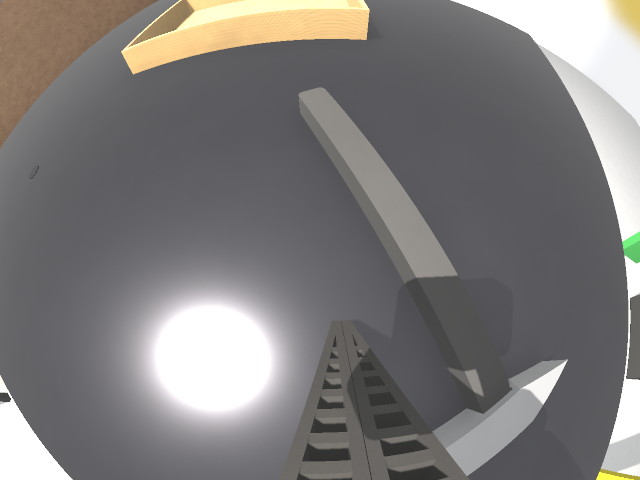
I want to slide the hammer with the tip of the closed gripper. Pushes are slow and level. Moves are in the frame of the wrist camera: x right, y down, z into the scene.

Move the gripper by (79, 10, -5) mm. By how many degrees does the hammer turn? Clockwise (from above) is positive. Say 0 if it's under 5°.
30

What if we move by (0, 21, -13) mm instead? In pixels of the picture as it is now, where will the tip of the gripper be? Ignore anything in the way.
(342, 377)
